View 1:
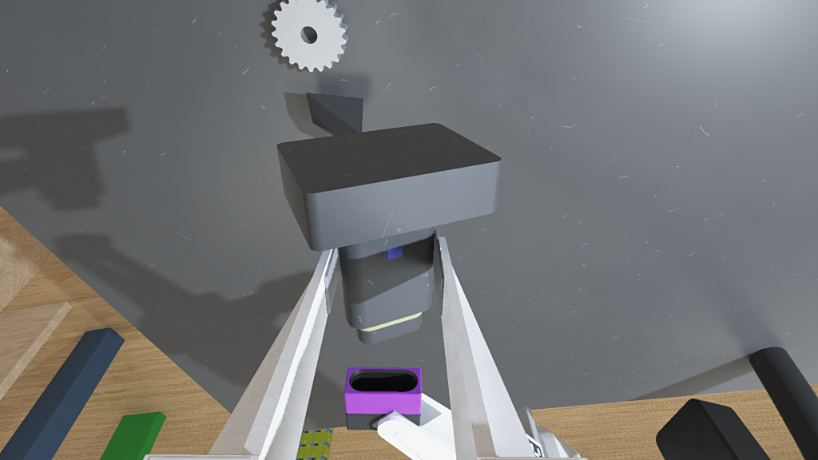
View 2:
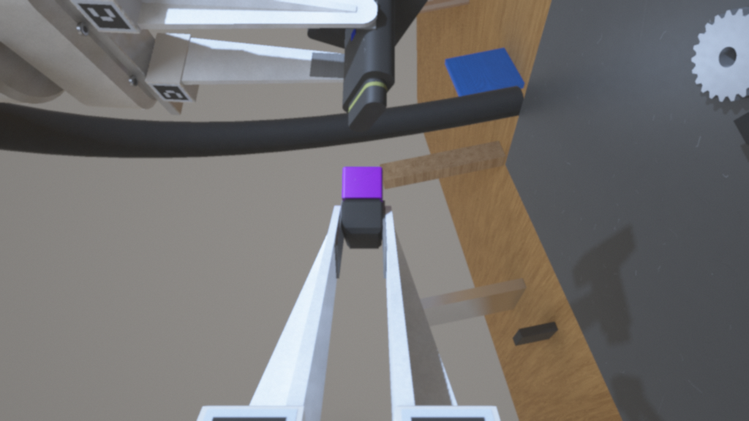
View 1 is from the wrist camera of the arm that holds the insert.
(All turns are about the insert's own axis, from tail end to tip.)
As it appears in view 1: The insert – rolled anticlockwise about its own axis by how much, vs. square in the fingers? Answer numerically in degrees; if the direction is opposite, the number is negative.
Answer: 24

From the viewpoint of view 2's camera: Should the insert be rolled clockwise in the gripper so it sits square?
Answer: No

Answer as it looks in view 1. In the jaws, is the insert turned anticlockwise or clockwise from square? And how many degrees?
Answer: 24 degrees anticlockwise
